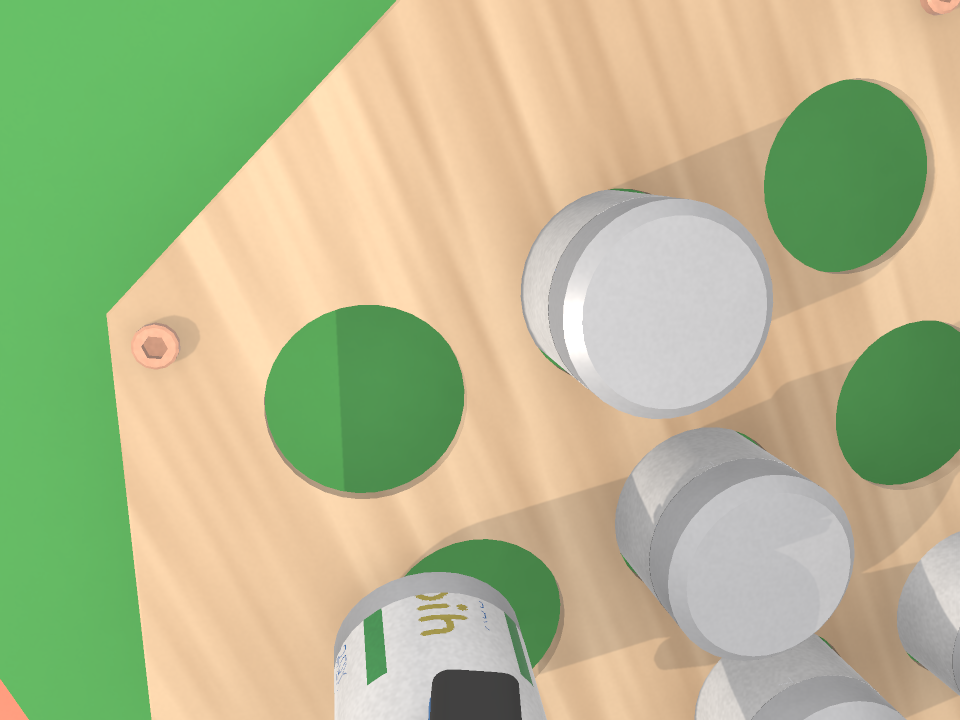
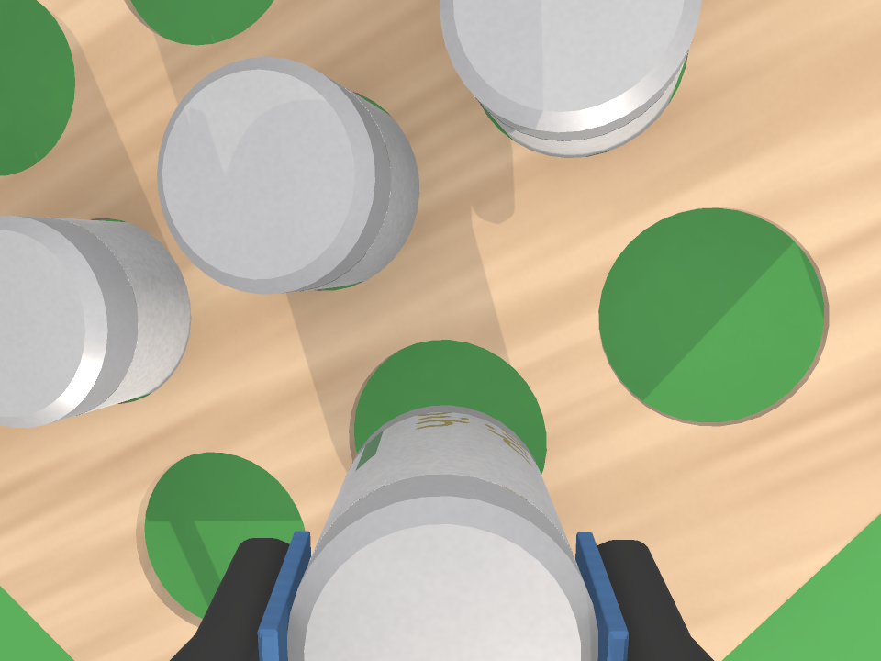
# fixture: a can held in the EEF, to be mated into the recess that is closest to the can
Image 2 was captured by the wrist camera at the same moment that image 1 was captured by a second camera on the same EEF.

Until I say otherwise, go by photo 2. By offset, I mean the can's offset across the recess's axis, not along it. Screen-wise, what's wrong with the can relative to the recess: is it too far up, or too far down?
It's too far down on the screen.

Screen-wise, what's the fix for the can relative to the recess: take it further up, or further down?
Take it further up on the screen.

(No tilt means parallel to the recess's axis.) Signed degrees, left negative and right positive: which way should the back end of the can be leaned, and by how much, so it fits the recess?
-12°

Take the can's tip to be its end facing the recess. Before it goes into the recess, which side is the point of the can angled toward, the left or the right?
It's angled toward the left.

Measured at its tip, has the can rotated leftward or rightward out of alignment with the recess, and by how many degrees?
Leftward, 12°
